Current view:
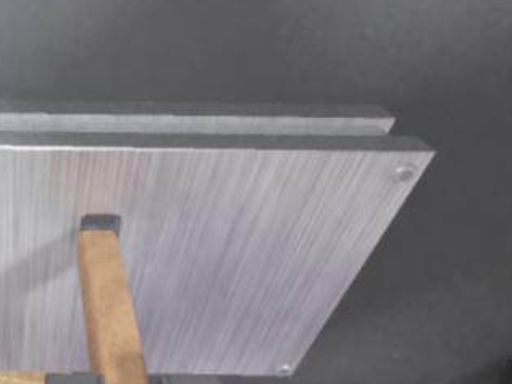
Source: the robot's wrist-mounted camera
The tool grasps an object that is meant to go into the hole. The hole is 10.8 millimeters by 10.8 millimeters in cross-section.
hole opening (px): (100,229)
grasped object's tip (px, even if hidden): (95,242)
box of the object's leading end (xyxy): [77, 230, 114, 254]
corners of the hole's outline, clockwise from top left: (81,213), (123,214), (117,243), (77,242)
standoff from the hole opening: 2.4 mm
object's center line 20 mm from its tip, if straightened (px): (106,306)
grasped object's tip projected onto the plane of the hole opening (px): (94,236)
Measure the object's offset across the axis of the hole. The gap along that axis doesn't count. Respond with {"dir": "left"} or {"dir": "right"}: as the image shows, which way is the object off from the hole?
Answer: {"dir": "left"}
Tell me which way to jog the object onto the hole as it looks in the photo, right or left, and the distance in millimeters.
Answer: Right, 1.9 millimeters
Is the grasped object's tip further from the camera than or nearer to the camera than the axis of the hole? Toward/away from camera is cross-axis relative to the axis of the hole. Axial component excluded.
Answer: further
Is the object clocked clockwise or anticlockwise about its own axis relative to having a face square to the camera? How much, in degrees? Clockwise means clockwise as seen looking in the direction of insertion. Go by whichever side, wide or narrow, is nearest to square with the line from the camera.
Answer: 13.0° clockwise
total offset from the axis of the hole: 3.0 mm
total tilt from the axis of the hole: 0.1°
